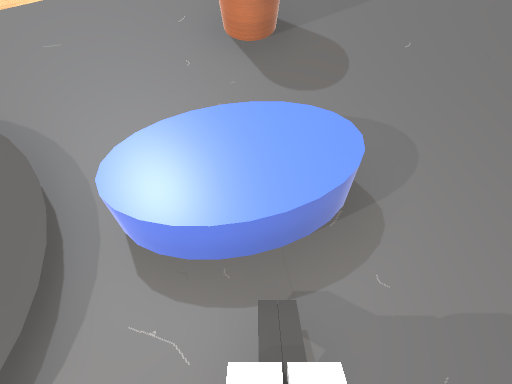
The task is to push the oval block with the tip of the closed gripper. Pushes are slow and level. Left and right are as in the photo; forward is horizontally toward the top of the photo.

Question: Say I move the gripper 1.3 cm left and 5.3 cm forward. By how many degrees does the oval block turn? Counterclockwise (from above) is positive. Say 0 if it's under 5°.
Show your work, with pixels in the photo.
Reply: The push goes from (276, 311) to (250, 216).
In the photo, it goes mostly up.
The center of mass is at (236, 178). Projected to the push's height, it's at (237, 187).
The push's line passes through the center of mass.
Pushing up, through the center of mass, slides it with almost no turn.
Answer: 0
